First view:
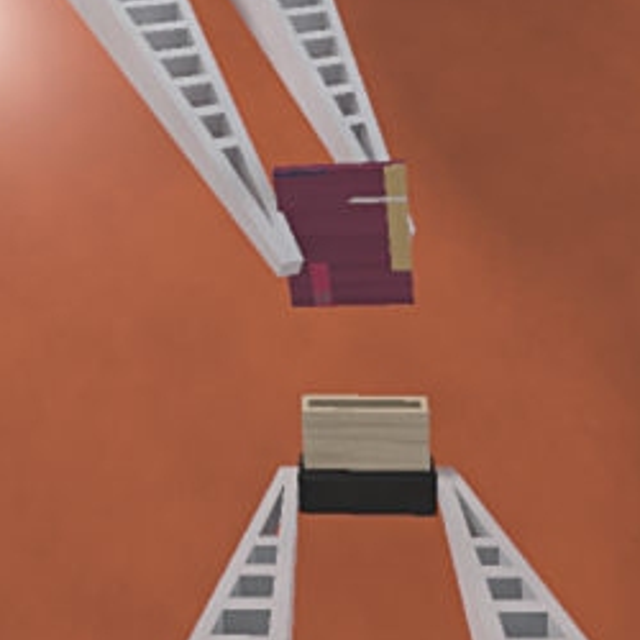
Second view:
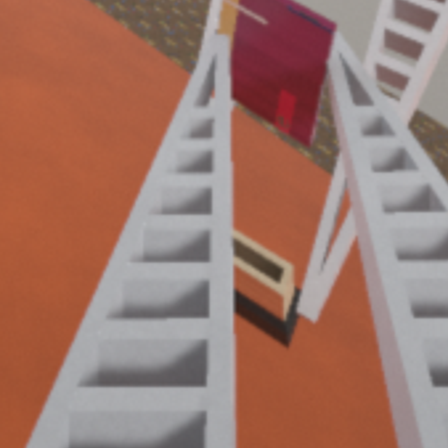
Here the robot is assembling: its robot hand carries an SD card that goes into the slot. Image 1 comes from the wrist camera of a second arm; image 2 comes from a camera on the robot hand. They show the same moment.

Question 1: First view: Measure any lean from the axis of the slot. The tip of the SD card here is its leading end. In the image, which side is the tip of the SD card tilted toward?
Right
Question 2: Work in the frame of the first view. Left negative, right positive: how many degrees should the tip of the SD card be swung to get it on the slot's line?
-3°
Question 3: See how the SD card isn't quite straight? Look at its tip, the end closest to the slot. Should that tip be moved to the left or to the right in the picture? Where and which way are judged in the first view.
Left
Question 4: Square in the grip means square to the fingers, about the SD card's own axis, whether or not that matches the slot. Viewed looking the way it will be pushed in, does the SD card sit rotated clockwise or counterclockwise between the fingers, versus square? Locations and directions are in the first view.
clockwise
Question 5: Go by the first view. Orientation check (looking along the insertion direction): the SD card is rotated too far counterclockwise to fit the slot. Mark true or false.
False
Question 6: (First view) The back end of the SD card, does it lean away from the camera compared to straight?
No
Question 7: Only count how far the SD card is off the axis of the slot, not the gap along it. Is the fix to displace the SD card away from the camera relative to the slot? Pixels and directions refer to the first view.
Yes
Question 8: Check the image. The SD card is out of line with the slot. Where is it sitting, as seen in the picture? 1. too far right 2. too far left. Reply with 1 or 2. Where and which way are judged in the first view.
2
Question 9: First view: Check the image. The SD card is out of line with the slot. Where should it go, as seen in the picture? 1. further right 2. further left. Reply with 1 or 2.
1
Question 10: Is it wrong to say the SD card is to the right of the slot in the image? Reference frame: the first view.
Yes
